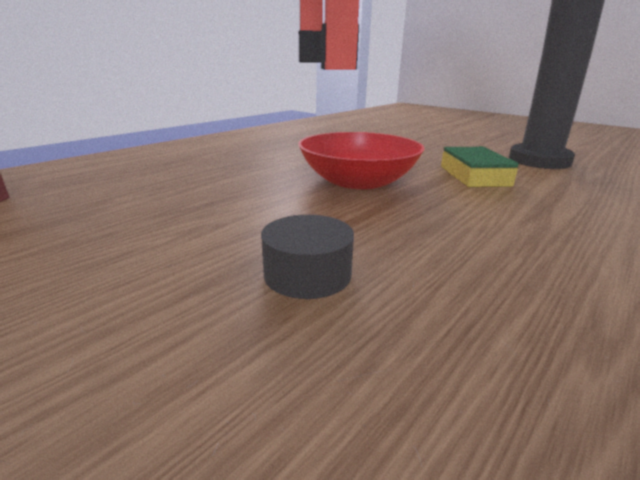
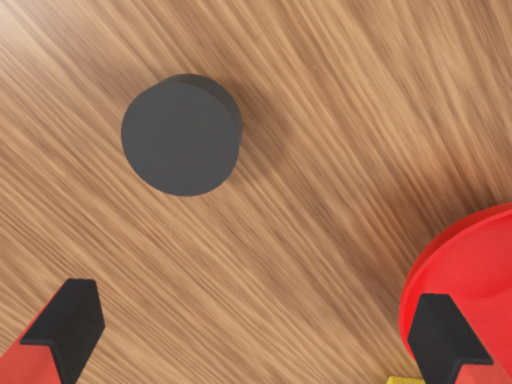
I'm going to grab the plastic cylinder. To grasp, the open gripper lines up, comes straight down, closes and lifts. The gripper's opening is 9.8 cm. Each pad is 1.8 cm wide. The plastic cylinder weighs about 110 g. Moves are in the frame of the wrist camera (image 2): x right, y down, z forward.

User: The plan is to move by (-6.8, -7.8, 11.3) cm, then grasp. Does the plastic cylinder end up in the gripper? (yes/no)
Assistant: no
